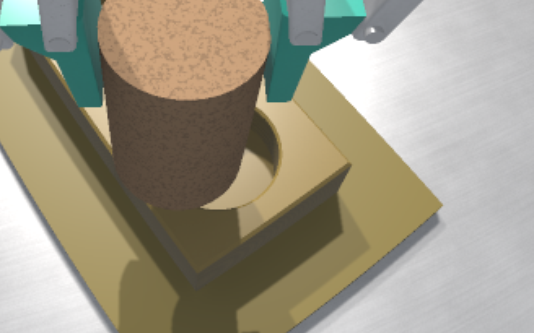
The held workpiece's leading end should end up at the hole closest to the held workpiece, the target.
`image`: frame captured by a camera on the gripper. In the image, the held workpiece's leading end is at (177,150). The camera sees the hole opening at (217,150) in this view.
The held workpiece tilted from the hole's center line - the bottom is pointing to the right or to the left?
Left
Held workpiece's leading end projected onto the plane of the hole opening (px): (178,178)
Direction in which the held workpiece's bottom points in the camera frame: [-0.03, 0.58, 0.81]
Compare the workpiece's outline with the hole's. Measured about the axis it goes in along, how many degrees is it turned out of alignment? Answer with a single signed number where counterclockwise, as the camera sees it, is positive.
-33.4 degrees
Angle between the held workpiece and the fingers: 3.4 degrees
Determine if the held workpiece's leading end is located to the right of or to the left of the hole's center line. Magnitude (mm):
Left, 13 mm
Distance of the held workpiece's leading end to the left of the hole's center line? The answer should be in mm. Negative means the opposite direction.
13
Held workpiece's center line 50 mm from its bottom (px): (182,58)
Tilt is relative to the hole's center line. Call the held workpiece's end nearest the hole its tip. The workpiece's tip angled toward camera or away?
toward
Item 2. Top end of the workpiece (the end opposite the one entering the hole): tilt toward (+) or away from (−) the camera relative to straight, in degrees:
-1.6°
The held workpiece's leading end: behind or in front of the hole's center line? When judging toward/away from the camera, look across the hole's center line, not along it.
In front
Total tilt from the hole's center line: 2.7 degrees
